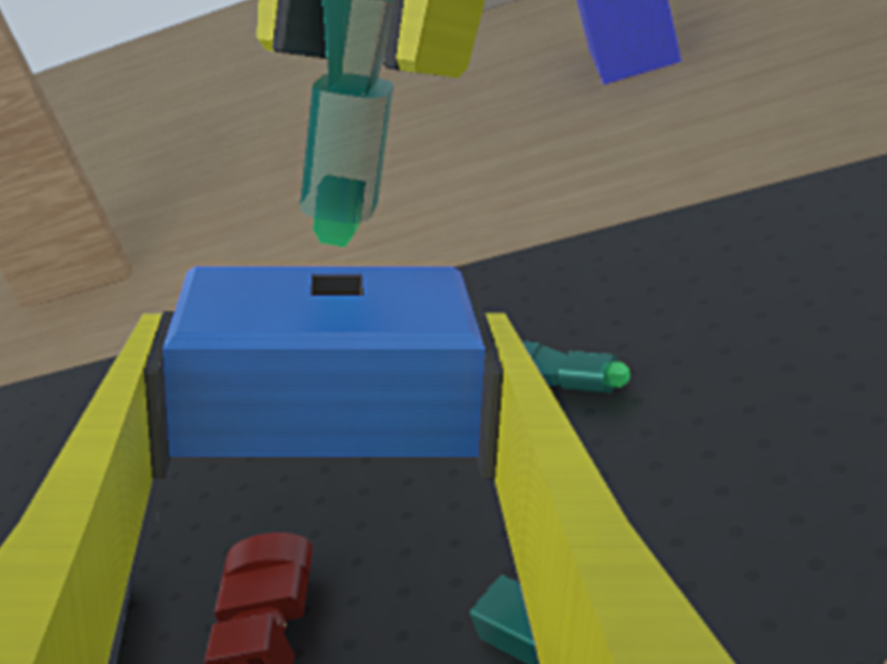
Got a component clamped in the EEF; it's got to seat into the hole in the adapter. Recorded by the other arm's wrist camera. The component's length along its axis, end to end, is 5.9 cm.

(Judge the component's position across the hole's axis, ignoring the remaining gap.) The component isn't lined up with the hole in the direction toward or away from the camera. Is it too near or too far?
Too far
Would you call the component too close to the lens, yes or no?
No
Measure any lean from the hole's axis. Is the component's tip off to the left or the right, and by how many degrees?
The left, 6°
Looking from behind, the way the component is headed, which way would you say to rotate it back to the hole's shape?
Counterclockwise.
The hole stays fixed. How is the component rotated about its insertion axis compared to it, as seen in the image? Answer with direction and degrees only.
clockwise 12 degrees
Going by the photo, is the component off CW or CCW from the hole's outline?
It's off 12° CW.
